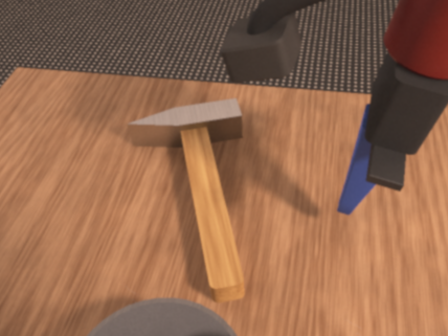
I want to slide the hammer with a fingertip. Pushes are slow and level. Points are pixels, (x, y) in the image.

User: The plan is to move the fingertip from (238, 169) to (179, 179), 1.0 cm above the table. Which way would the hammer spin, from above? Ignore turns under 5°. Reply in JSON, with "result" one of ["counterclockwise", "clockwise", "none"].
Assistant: {"result": "clockwise"}
